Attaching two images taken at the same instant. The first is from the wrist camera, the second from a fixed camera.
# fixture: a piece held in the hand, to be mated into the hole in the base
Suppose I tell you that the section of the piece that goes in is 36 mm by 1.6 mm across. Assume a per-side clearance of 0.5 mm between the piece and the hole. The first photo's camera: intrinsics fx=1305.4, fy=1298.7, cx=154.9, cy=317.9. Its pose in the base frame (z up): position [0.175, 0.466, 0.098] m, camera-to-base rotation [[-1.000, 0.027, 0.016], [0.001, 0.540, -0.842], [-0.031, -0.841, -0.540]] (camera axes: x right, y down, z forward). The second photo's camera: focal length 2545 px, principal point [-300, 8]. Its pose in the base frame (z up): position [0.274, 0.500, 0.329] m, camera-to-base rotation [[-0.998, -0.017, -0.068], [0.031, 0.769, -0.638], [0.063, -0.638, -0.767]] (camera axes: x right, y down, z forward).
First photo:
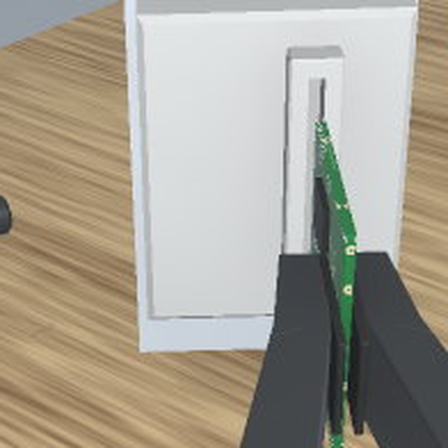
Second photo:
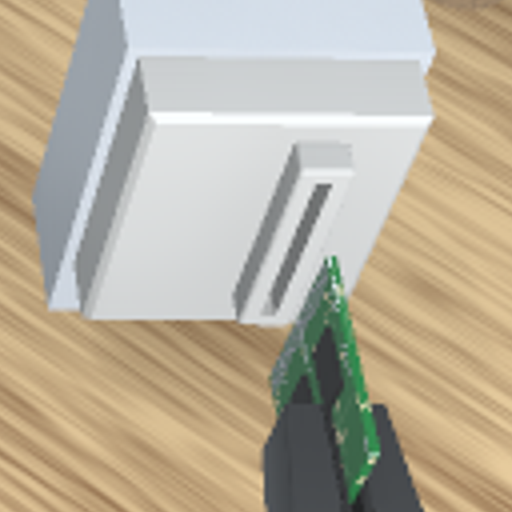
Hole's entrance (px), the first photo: [313, 184]
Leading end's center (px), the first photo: [316, 226]
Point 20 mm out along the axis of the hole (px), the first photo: [326, 244]
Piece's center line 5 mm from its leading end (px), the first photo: [319, 242]
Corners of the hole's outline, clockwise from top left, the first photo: [308, 78], [325, 77], [317, 281], [301, 281]
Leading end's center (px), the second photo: [301, 317]
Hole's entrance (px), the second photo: [294, 252]
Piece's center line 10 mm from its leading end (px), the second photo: [313, 373]
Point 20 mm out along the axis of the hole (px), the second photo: [318, 361]
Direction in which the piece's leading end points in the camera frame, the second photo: [-0.04, -0.79, 0.61]
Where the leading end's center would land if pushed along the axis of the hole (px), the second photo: [288, 258]
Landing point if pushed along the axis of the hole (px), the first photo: [309, 193]
